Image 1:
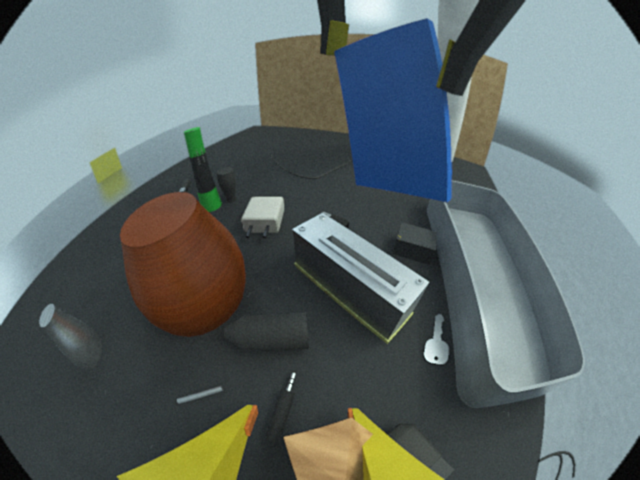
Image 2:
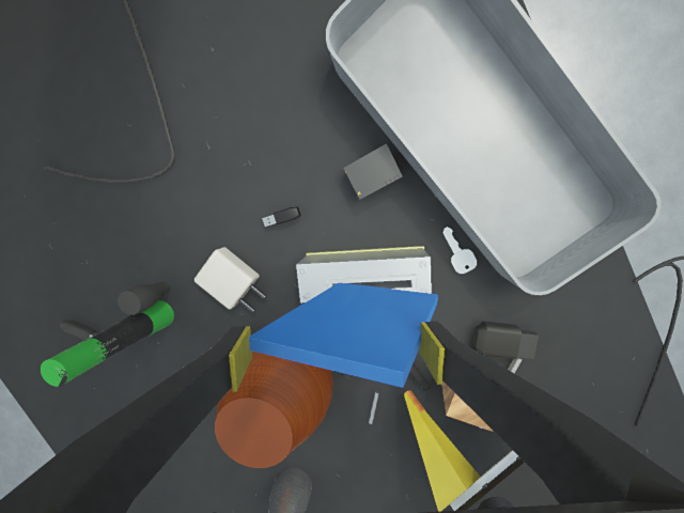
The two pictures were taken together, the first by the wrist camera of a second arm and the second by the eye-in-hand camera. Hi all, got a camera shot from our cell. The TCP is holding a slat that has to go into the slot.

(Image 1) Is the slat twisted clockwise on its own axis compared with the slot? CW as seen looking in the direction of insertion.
yes
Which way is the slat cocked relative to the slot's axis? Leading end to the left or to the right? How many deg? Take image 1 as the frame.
right, 14 deg
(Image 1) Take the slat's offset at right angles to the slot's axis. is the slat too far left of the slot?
no
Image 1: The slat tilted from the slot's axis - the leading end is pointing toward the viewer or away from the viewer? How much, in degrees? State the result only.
toward, 10 deg
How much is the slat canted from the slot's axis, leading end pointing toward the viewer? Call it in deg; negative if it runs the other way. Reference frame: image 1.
10
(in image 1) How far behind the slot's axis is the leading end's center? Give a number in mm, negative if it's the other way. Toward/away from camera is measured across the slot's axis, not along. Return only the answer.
5.3
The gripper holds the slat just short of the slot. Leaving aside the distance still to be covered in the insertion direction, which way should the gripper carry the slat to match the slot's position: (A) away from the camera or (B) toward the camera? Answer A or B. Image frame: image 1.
B
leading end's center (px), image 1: [398, 190]
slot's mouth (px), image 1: [360, 258]
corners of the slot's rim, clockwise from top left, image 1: [325, 238], [331, 234], [399, 281], [394, 287]
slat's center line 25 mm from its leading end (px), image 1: [395, 147]
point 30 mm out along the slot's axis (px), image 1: [366, 224]
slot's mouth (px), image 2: [371, 285]
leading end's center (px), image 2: [384, 292]
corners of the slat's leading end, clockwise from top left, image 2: [338, 282], [437, 294], [437, 303], [338, 290]
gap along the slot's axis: 54.2 mm
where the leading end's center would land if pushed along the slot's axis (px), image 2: [383, 270]
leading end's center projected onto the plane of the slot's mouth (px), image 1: [382, 257]
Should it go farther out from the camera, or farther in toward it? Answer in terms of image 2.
Farther out from the camera, 12.8 mm.
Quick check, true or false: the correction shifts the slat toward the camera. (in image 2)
False
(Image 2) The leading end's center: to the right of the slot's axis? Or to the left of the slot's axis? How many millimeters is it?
right, 9.4 mm
